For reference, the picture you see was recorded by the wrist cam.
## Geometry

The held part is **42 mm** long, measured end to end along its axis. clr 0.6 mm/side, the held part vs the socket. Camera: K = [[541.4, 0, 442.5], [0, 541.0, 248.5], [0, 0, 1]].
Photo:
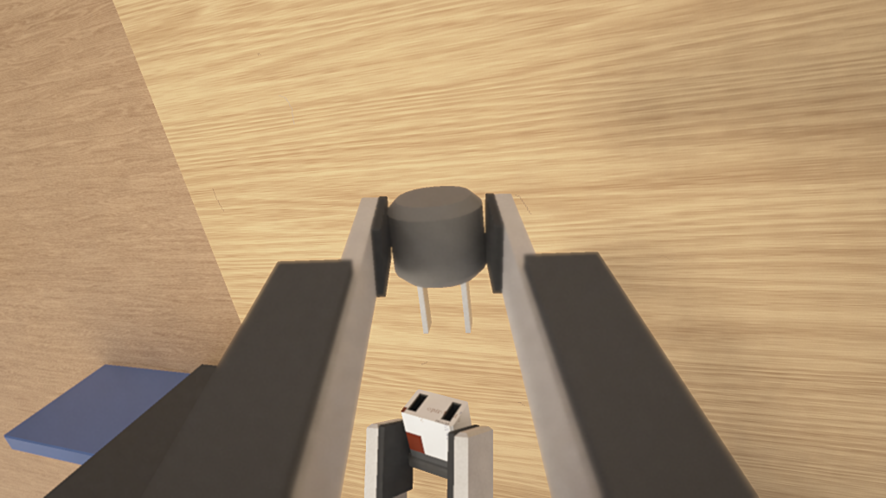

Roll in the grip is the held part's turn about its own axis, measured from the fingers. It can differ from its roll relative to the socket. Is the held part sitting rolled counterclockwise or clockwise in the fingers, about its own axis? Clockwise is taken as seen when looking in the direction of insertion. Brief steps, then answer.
Across its tip, its midline runs from (425, 329) to (471, 328)
Square in the fingers, that would run from (425, 331) to (471, 326)
So it's rolled about 9° clockwise
Answer: Clockwise
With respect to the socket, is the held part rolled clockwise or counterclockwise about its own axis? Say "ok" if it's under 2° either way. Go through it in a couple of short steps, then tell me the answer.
Across its tip, its midline runs from (425, 329) to (471, 328)
Matched to the socket, that would run from (428, 324) to (469, 332)
So it's rolled about 21° counterclockwise
Answer: Counterclockwise
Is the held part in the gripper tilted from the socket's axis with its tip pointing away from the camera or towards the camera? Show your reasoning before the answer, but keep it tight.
Tip at (448, 328)
30 mm back along its center line: (437, 236)
If it were straight, that would be at (432, 239)
The difference has a component of 2.4 px away from the camera
At about 1.47 px/mm, that's 2.4 / 1.47 = 1.6 mm
Its rear end leans asin(1.6 / 30) = 3° that way, so its tip points towards the camera
Answer: Towards
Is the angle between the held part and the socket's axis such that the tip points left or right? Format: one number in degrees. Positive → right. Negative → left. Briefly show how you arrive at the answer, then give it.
Tip at (448, 328)
30 mm back along its center line: (437, 236)
If it were straight, that would be at (432, 239)
The difference has a component of 5.6 px right
At about 3.57 px/mm, that's 5.6 / 3.57 = 1.6 mm
Its rear end leans asin(1.6 / 30) = 3° that way, so its tip points left
Answer: -3
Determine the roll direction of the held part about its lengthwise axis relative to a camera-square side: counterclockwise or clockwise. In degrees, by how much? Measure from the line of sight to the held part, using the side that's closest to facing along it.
Clockwise, 11°
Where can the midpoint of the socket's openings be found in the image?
(434, 406)
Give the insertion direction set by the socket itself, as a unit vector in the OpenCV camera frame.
[0.15, 0.89, 0.43]
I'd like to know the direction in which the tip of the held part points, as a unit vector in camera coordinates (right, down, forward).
[0.10, 0.92, 0.38]
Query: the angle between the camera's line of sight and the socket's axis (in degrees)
49°
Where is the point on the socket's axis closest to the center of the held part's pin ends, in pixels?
(419, 333)
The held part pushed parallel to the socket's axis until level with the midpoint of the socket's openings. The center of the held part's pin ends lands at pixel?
(461, 402)
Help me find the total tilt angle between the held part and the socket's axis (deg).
4°
